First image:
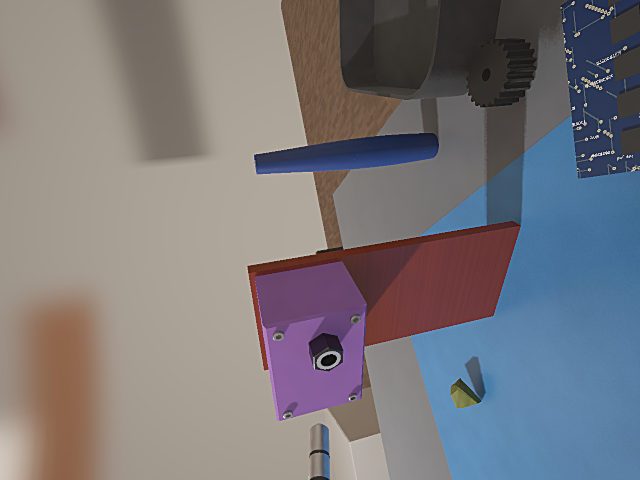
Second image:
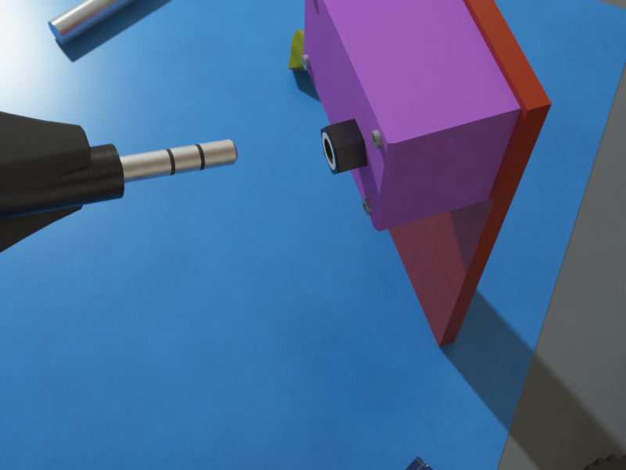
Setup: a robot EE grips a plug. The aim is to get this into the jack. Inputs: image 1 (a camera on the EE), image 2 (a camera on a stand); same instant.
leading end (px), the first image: (319, 427)
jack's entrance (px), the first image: (328, 360)
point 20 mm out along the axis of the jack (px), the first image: (344, 404)
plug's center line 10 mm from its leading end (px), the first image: (319, 458)
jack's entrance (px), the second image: (328, 151)
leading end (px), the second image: (234, 151)
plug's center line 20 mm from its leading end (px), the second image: (156, 164)
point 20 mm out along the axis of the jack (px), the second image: (255, 171)
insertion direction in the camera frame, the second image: [0.95, -0.27, 0.17]
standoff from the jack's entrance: 25.0 mm
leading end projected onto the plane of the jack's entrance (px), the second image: (329, 125)
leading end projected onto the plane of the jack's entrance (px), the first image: (303, 367)
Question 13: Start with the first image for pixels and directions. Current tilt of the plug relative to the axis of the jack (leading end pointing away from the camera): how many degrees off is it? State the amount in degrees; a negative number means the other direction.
+5.8
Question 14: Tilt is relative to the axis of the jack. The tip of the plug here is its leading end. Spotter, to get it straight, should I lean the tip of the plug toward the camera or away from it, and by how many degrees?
Toward the camera, 5.8°
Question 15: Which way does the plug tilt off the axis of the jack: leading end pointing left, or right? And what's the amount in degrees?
14.1° right
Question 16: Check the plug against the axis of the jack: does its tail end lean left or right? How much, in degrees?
14.1° left
